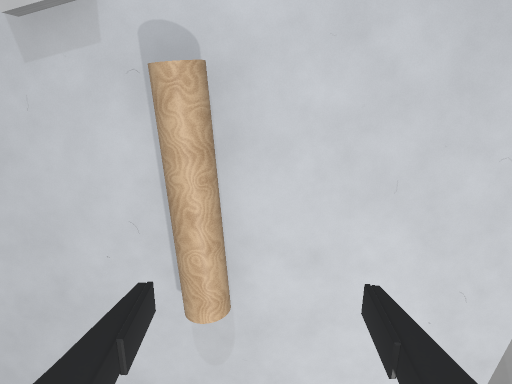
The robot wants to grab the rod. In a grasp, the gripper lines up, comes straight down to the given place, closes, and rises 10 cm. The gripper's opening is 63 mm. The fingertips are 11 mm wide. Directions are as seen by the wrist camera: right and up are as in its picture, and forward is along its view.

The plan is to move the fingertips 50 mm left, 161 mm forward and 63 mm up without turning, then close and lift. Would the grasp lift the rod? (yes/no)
yes
